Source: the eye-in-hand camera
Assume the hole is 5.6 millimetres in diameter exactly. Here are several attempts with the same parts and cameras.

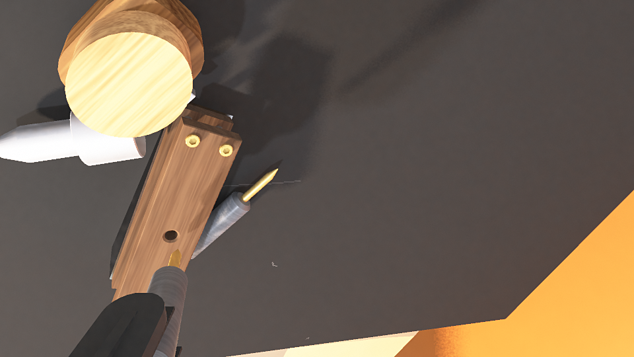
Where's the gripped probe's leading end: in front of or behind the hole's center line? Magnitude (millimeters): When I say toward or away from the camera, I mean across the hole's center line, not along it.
behind, 1.7 mm
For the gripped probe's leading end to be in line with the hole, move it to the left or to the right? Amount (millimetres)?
left, 1.9 mm

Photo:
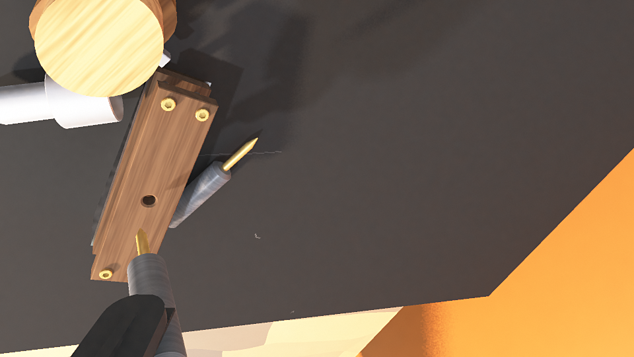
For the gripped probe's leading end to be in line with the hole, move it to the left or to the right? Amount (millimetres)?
right, 4.6 mm

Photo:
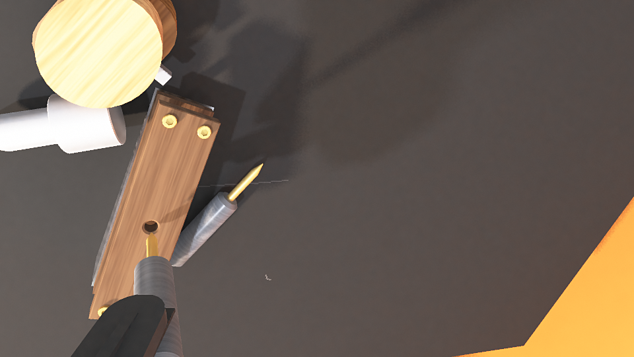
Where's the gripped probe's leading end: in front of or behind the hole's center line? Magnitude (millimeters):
0.0 mm
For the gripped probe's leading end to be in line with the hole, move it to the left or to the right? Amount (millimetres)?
0.0 mm

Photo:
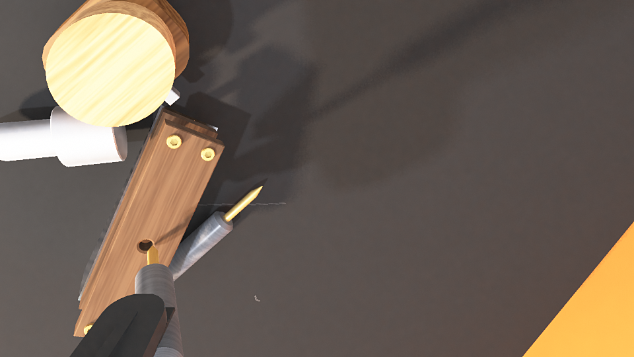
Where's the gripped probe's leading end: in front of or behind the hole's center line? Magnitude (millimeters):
behind, 0.1 mm
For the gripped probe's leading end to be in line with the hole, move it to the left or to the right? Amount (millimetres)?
left, 2.5 mm

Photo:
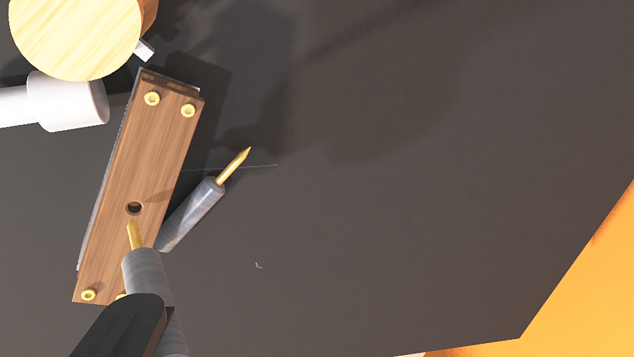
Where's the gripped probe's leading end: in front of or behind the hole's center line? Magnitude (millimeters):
behind, 0.3 mm
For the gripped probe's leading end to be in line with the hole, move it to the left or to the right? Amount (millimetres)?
right, 1.4 mm

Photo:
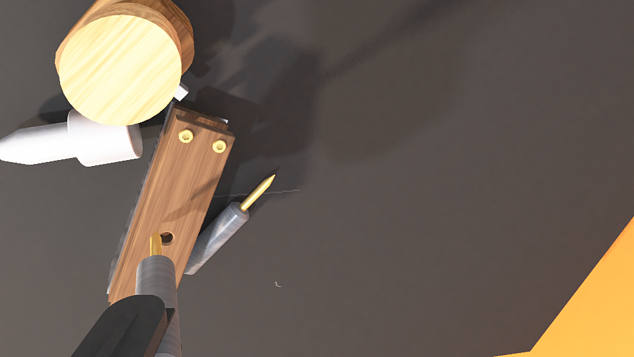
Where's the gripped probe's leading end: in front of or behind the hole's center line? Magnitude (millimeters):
in front, 6.8 mm
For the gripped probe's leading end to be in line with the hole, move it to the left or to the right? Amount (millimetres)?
right, 4.2 mm
